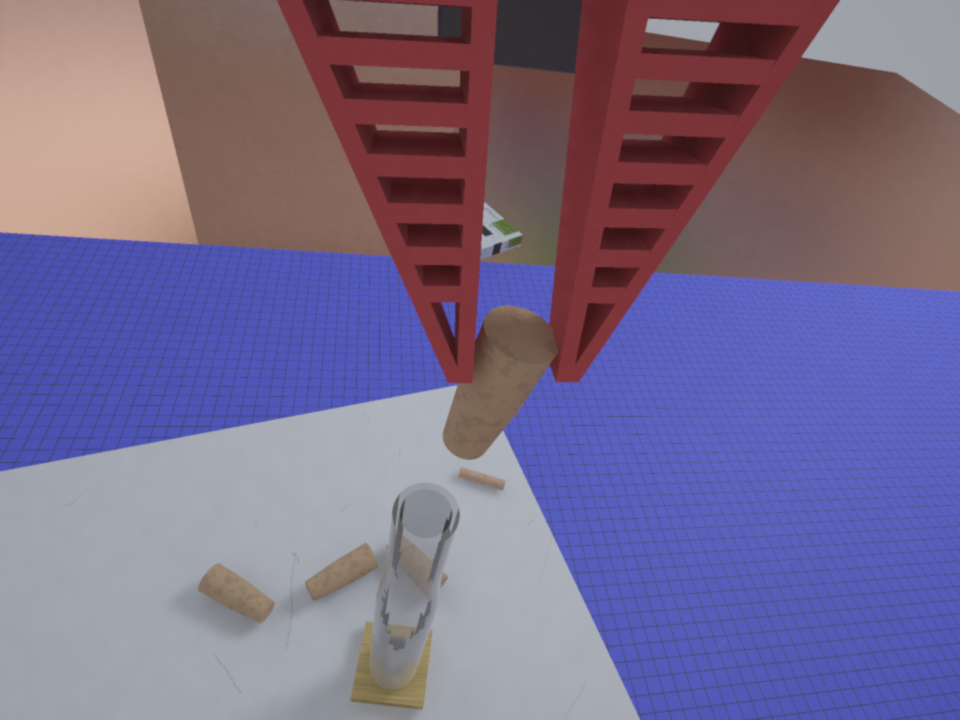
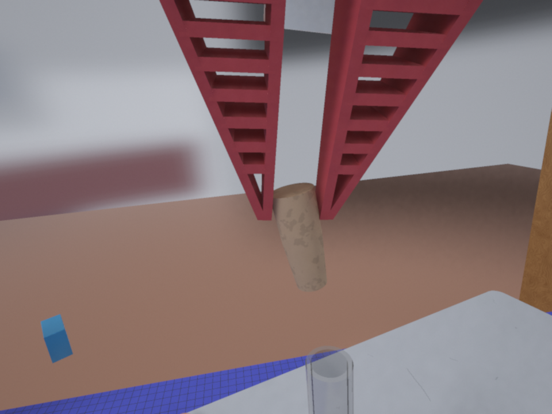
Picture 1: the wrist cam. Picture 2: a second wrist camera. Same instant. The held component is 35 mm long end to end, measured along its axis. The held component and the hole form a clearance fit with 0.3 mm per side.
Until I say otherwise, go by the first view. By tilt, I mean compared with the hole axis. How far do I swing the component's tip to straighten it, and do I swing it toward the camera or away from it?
3°, away from the camera
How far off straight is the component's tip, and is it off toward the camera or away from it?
3°, toward the camera
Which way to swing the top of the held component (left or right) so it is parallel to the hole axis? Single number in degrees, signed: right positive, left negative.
-8
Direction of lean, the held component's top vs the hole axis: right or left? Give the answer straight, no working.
right
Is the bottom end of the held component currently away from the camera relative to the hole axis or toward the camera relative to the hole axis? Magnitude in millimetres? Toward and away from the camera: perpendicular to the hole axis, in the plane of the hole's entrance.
away, 1.3 mm
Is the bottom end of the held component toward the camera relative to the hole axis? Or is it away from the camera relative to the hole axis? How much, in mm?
away, 1.3 mm
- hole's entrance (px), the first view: (426, 512)
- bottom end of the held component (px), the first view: (465, 439)
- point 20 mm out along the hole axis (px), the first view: (434, 475)
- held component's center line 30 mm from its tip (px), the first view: (511, 352)
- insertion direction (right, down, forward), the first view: [-0.17, 0.66, 0.73]
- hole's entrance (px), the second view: (329, 362)
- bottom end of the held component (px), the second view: (311, 282)
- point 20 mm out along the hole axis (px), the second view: (327, 319)
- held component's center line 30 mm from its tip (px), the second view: (294, 205)
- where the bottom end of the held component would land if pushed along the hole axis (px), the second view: (316, 364)
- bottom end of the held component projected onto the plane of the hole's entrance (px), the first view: (445, 512)
